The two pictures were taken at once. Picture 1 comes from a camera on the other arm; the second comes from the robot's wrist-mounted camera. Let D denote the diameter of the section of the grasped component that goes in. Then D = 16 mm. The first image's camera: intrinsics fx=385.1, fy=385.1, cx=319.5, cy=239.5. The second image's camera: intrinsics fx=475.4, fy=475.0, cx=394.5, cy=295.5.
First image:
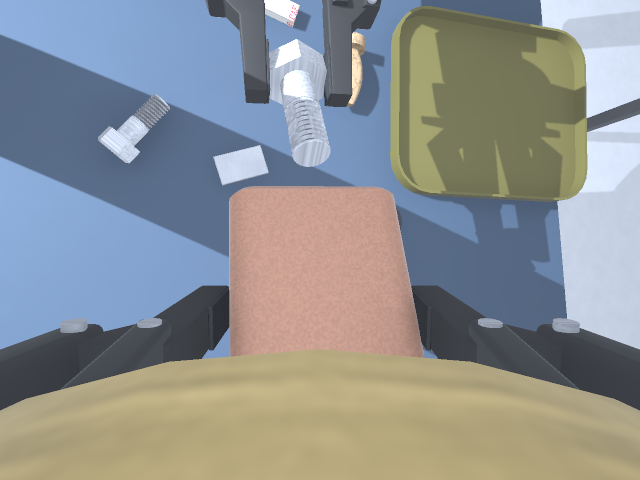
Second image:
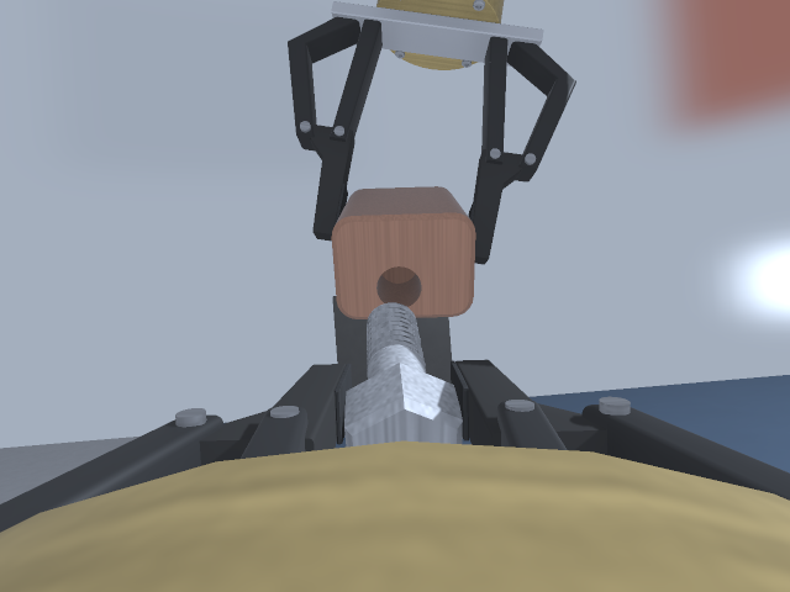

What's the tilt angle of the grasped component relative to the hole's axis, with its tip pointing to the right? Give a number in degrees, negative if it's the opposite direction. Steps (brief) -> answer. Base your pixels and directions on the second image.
Tip at (391, 323)
50 mm back along its center line: (403, 439)
If it were straight, that would be at (390, 418)
The difference has a component of 13.1 px to the right
At about 4.58 px/mm, that's 13.1 / 4.58 = 2.9 mm
Its back end leans asin(2.9 / 50) = 3° that way, so its tip points to the left
Answer: -3
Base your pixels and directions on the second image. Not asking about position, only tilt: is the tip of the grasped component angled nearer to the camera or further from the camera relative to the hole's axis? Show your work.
If it were straight, the grasped component would be seen about 24° from end-on
It's seen about 31° from end-on
Its back end leans 31 - 24 = 7° further from the camera, so its tip points nearer to the camera
Answer: nearer
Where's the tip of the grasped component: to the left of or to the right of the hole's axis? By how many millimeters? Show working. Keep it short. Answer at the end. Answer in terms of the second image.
Tip at (391, 323), hole at (399, 288)
Gap along the axis ≈ 30.4 mm
Pushed straight in, it lands at (391, 290)
Its miss has a component of 7.4 px to the left
Scale that way ≈ 2.68 px/mm
Offset = 7.4 / 2.68 = 2.8 mm
Answer: 2.8 mm left
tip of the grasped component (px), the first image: (311, 154)
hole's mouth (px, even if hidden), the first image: (311, 222)
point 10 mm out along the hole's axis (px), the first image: (309, 198)
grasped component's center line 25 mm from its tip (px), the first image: (302, 110)
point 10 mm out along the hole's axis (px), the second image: (399, 297)
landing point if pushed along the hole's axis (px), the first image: (318, 223)
